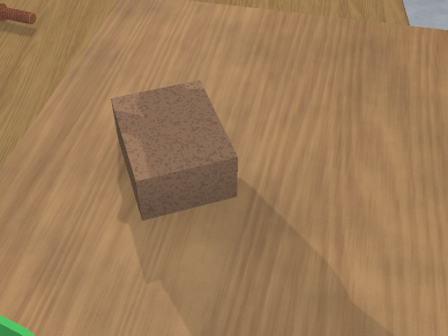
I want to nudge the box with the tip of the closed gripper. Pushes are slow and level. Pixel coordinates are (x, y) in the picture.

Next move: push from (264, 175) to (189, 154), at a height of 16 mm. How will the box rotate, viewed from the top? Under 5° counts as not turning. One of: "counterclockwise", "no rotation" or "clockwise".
clockwise
